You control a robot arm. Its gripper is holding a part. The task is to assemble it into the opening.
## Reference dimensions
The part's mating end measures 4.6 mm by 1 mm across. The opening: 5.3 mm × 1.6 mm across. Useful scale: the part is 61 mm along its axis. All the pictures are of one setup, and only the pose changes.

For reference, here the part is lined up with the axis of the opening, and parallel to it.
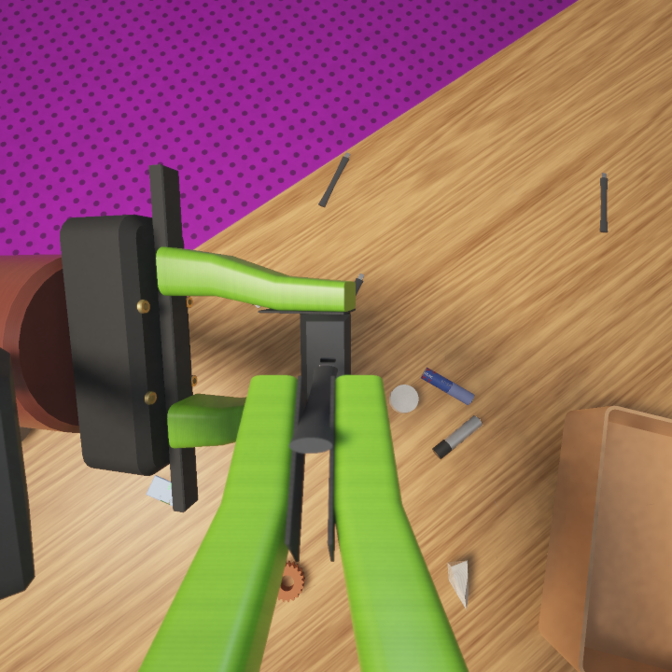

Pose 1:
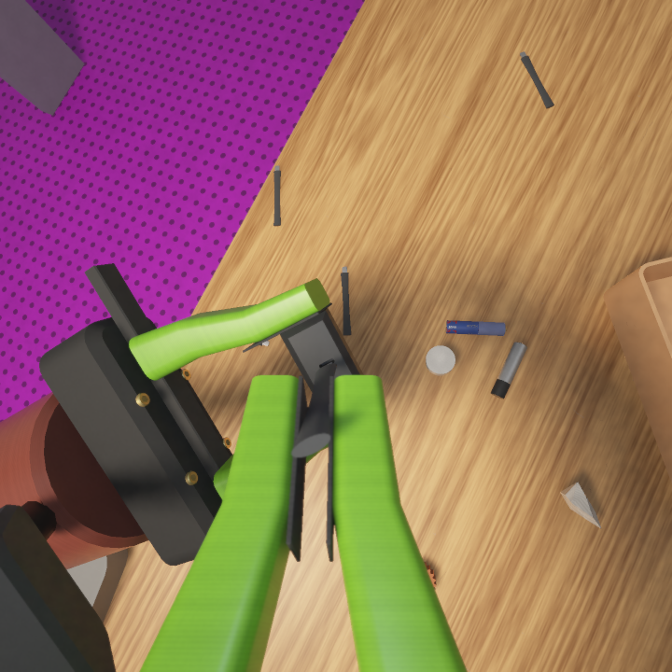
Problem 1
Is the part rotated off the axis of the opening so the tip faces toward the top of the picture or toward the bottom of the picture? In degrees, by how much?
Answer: 0°
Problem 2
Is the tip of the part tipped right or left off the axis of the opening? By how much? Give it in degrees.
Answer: 0°
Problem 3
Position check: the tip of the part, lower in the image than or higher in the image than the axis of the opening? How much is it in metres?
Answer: 0.000 m
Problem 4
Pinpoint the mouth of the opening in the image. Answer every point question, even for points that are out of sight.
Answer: (326, 363)
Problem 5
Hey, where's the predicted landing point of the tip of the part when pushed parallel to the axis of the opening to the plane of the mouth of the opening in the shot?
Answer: (327, 363)

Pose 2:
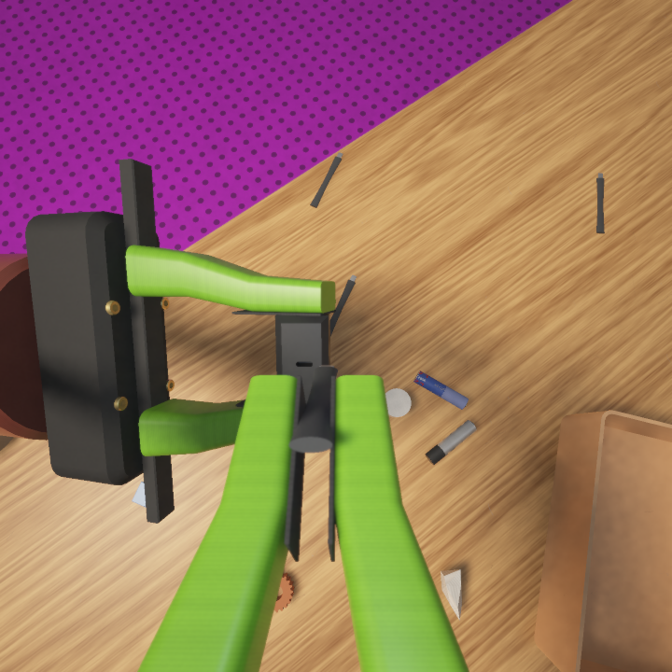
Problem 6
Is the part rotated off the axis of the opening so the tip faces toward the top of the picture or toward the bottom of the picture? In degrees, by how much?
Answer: 0°
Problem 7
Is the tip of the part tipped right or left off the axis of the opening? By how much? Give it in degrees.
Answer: 0°
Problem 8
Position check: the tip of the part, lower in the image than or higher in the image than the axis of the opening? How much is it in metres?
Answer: 0.001 m lower
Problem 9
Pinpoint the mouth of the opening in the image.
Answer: (304, 364)
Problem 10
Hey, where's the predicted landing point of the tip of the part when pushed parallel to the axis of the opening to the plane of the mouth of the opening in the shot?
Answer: (326, 365)

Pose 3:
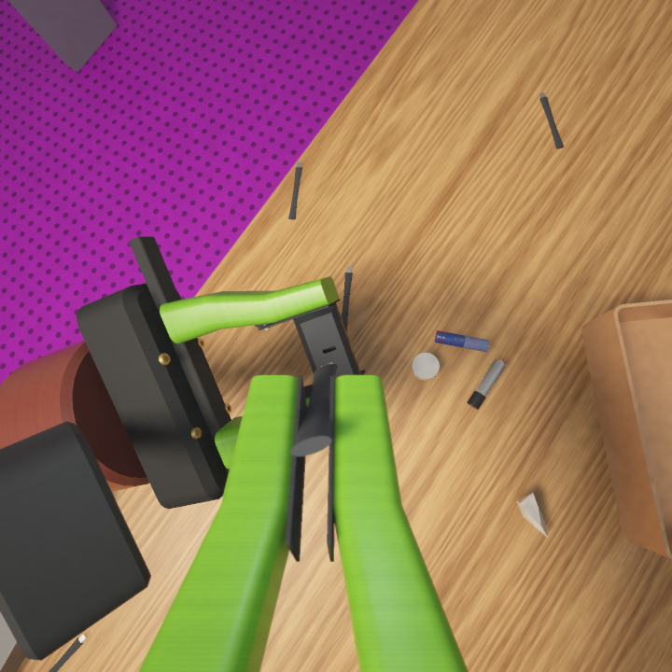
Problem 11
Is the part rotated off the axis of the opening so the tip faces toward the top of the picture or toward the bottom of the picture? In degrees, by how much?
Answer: 0°
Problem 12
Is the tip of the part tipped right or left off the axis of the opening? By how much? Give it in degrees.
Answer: 0°
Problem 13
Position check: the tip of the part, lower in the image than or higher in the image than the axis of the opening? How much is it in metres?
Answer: 0.000 m
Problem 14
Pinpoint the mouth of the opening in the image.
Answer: (329, 349)
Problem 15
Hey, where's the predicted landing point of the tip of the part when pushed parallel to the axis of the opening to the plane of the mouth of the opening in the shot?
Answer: (329, 349)
